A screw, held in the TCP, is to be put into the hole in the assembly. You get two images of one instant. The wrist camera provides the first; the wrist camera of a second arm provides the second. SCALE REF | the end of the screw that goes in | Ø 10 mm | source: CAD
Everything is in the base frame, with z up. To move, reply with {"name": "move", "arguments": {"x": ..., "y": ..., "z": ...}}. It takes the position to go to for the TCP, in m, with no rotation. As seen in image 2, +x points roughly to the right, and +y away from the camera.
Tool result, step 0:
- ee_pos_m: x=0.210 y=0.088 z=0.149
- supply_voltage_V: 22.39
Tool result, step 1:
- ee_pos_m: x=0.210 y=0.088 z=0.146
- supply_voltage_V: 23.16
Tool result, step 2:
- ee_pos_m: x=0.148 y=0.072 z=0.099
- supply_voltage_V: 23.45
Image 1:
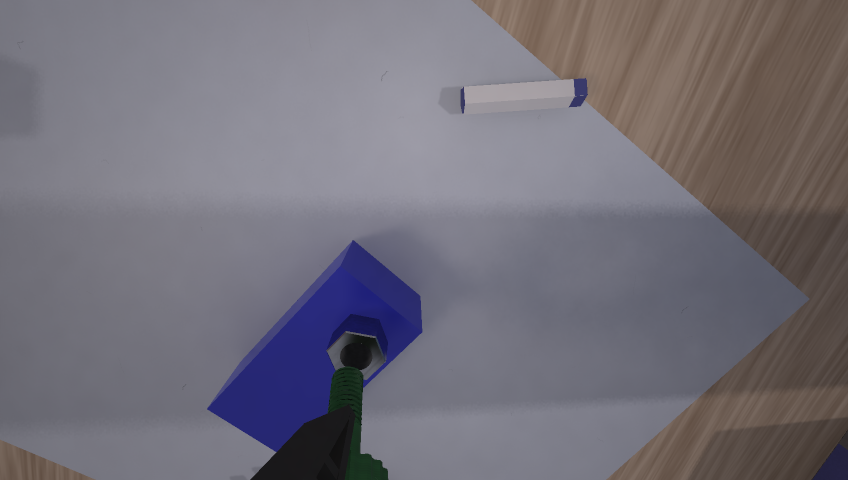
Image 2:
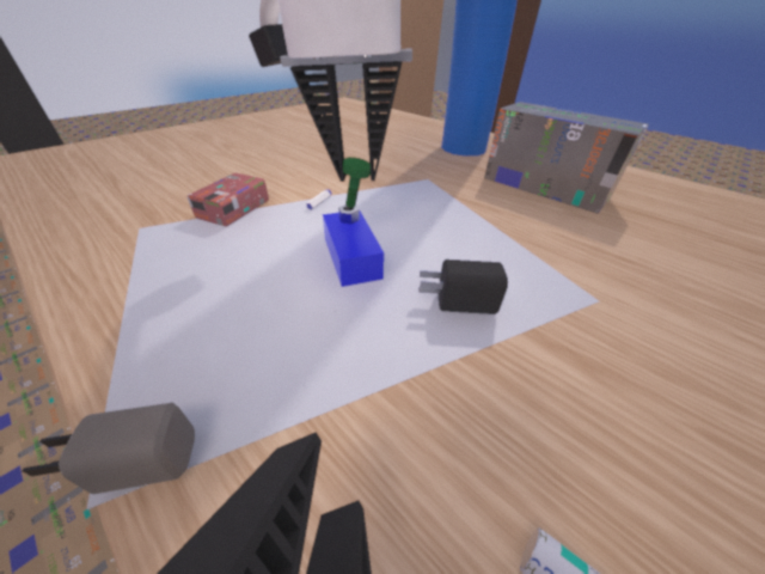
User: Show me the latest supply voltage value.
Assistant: 23.45 V
